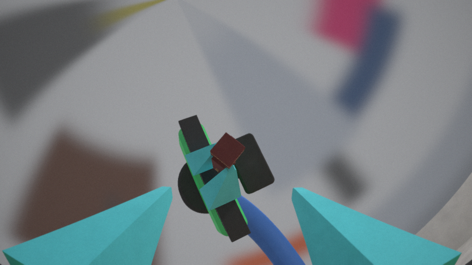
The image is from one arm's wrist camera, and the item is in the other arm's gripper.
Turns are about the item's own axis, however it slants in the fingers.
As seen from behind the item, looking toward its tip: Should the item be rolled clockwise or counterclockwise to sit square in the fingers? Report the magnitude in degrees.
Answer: 26.7° counterclockwise
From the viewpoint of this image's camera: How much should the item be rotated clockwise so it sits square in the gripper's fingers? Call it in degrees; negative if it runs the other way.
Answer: +26.7
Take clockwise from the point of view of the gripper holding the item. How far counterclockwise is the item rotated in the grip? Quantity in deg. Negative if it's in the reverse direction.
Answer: -26.7
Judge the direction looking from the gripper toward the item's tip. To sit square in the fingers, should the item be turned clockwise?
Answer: No
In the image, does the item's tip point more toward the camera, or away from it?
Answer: Toward
